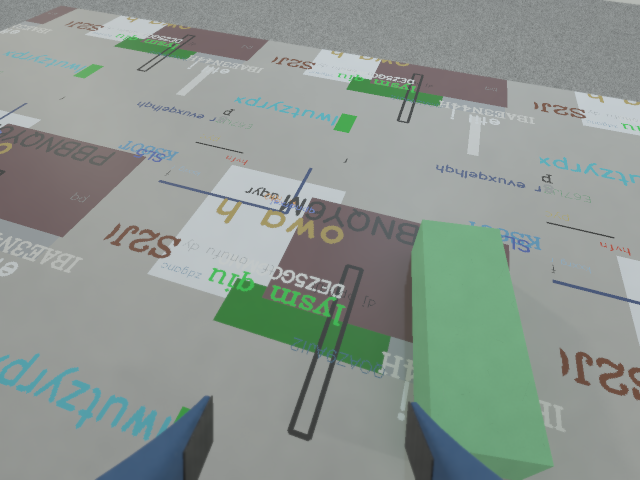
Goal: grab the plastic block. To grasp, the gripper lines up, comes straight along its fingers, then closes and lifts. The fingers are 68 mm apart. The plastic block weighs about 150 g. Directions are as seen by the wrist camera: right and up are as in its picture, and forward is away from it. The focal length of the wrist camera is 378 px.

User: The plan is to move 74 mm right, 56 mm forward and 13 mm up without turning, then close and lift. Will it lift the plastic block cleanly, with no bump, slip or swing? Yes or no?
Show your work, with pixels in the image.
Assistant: Open fingertips: [393, 339] and [529, 343]
Their height above the table: 15 mm
Way in: clear.
The fingers overlap it by 35 mm from their tips.
Width at the pads: 47 mm
Once gripped, the pads press on it head-on.
Weight: about 150 g
Center of mass: [463, 329]
The pads can hold that.
Answer: Yes
